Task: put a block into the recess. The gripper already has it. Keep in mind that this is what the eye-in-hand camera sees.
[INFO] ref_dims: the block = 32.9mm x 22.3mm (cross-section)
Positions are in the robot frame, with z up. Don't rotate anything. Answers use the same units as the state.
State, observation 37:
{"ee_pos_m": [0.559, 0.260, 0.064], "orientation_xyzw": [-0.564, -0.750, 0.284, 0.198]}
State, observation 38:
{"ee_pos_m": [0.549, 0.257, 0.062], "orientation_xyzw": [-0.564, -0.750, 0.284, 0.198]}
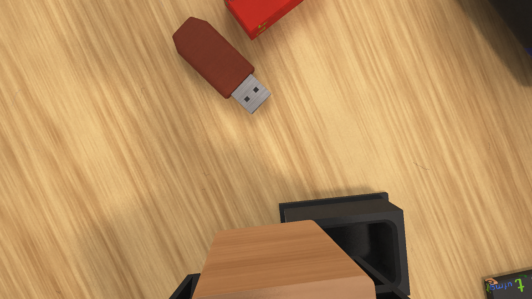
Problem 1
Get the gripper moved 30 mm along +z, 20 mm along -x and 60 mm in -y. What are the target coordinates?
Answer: [0.529, 0.197, 0.092]

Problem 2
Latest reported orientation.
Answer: [-0.564, -0.750, 0.284, 0.198]
